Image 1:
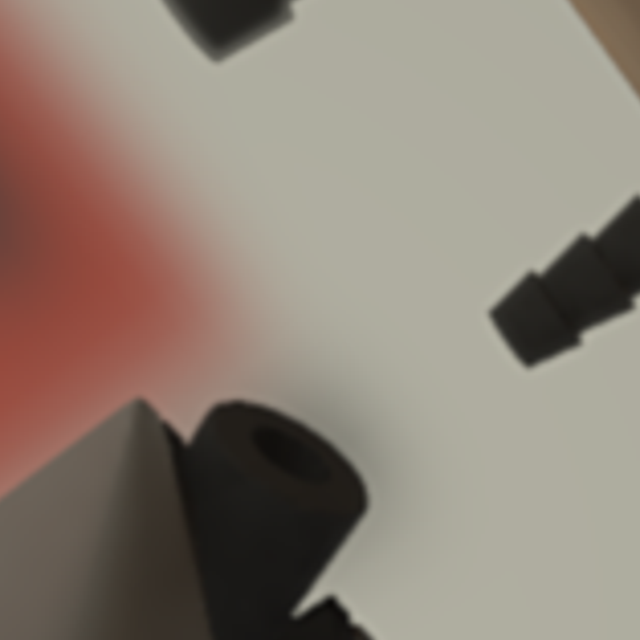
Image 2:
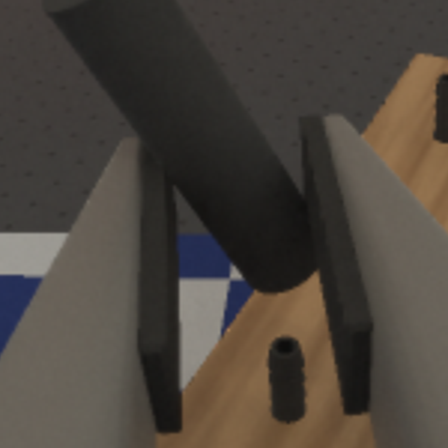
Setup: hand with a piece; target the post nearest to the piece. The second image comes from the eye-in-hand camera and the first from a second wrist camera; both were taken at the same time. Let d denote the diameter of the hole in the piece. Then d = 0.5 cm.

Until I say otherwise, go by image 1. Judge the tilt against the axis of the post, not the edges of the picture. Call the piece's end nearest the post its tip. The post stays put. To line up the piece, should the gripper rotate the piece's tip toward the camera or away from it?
Rotate the tip 11° away from the camera.
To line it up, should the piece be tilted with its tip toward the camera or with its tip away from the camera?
Tilt it 11° with its tip away from the camera.
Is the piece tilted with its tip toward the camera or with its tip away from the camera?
It's tilted 11° with its tip toward the camera.
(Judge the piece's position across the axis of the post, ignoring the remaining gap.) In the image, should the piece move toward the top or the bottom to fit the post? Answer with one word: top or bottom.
bottom
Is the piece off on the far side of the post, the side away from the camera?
Yes
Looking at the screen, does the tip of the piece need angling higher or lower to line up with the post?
Lower
